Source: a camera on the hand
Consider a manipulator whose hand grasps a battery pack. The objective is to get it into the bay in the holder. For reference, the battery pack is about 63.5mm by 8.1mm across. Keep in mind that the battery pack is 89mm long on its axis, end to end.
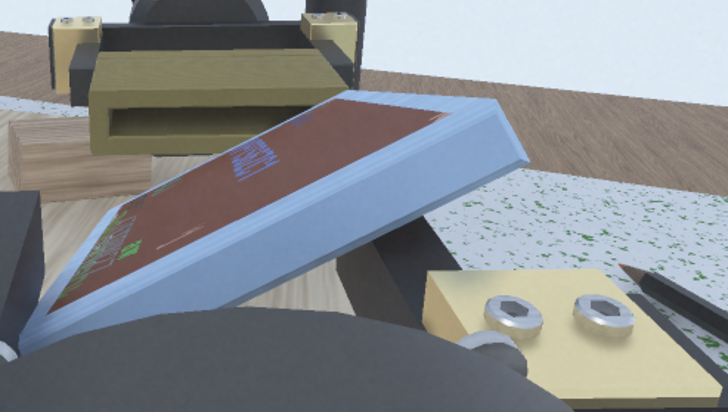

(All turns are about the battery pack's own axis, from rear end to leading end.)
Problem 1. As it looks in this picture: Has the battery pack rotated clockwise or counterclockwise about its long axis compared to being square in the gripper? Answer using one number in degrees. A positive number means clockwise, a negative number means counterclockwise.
-26
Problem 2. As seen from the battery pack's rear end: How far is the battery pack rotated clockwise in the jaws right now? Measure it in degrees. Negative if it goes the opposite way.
-26
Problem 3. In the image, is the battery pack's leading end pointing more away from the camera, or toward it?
away
